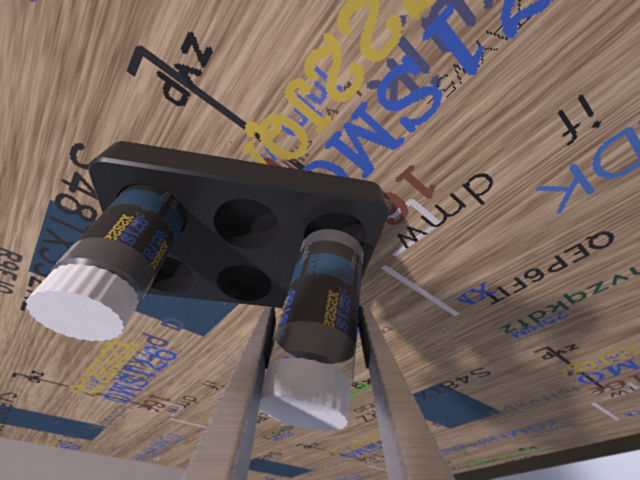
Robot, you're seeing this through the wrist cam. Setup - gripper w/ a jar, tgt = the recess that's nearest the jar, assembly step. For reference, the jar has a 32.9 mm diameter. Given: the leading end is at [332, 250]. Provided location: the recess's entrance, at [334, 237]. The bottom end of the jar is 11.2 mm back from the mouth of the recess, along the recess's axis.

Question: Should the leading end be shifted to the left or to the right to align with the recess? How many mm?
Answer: right, 1.8 mm
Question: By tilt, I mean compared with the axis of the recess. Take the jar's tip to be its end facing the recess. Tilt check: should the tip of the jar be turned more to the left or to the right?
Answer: left
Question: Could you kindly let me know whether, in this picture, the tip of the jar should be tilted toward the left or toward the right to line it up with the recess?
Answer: The tip should be tilted toward the left.
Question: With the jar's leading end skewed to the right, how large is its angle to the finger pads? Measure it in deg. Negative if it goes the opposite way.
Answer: +10
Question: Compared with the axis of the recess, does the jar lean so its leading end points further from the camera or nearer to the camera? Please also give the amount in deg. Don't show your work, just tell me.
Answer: nearer, 1 degree
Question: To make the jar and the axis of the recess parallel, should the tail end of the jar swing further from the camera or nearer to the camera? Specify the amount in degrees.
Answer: nearer, 1 degree
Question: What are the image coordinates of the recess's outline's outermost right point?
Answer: [366, 235]
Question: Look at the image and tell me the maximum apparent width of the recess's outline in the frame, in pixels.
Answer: 63 px
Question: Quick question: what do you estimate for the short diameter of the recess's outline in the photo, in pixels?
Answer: 47 px
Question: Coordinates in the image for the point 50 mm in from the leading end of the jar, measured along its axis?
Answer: [316, 335]
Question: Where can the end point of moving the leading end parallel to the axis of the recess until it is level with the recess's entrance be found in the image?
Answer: [331, 236]
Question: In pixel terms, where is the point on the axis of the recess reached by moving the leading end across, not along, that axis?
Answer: [336, 251]
